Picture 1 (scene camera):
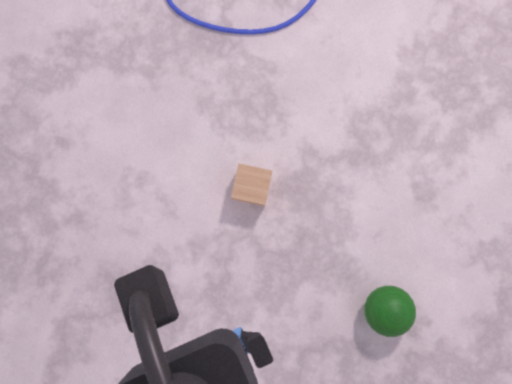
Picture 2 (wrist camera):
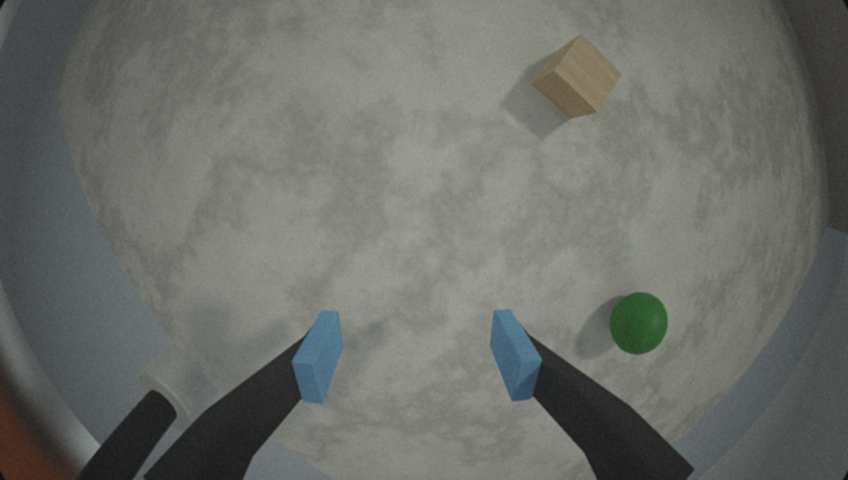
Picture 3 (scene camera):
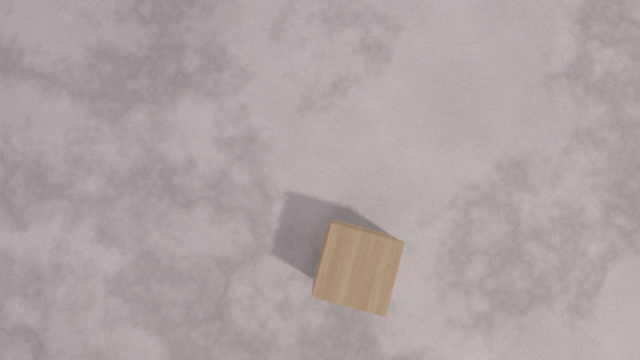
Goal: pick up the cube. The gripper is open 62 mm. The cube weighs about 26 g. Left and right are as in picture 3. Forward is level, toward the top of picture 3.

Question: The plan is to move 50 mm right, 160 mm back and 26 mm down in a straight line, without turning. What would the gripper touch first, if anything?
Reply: Nothing
